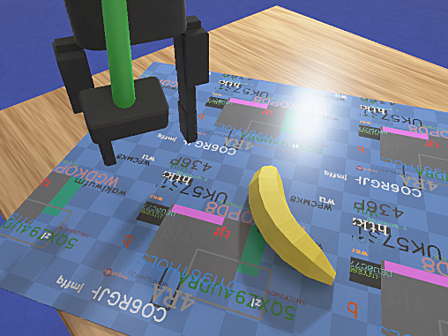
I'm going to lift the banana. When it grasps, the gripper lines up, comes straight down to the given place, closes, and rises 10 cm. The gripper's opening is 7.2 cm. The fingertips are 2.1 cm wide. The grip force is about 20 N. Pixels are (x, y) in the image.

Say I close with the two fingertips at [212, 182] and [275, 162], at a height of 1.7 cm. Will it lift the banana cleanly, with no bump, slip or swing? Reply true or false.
false
